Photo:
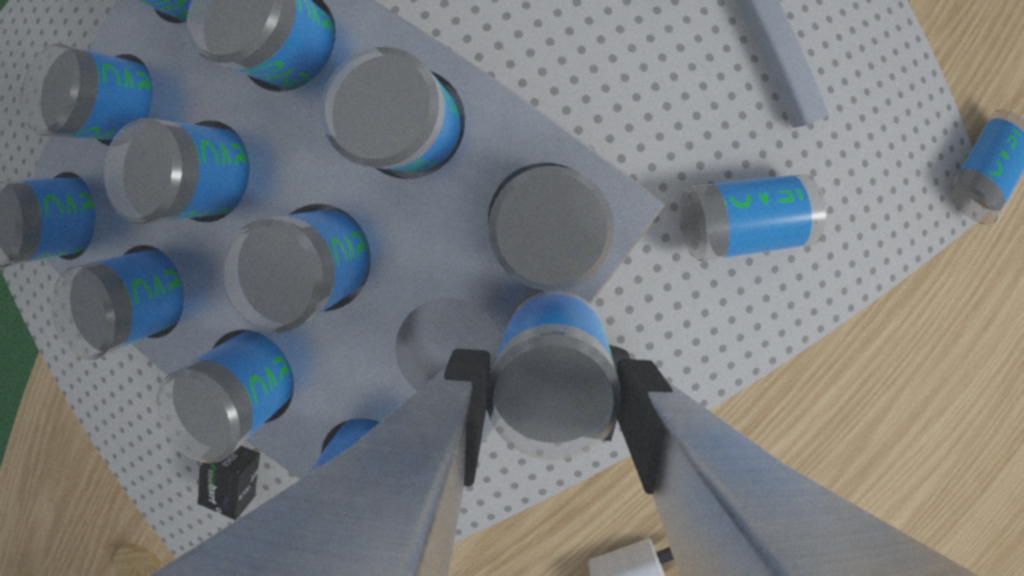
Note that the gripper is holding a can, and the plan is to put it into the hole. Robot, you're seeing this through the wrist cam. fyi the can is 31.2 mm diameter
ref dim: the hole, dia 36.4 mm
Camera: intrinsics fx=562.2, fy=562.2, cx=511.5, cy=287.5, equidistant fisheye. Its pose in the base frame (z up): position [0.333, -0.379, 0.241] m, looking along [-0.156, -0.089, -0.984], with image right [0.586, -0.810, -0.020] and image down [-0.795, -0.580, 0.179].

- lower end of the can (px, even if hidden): [555, 336]
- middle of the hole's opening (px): [448, 351]
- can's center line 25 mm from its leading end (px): [554, 359]
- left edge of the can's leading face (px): [514, 330]
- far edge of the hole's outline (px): [443, 402]
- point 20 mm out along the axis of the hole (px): [440, 371]
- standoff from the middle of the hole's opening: 1 mm
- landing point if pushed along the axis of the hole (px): [555, 335]
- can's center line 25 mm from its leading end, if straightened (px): [560, 359]
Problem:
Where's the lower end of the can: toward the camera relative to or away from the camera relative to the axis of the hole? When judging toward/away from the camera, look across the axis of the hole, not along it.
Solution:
toward
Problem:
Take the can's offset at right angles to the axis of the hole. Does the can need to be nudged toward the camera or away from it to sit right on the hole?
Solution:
Away from it
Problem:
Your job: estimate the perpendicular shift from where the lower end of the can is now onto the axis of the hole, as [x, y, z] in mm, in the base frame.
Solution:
[-25.2, 24.9, 0.0]
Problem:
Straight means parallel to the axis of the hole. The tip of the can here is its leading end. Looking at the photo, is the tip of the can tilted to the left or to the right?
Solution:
To the right.
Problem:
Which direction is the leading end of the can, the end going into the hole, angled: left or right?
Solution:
right
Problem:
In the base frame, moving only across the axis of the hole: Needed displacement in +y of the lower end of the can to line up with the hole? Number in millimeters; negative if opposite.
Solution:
25
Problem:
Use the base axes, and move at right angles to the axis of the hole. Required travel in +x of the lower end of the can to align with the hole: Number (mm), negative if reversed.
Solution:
-25
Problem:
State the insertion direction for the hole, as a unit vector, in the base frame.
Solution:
[0.00, 0.00, -1.00]
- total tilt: 4°
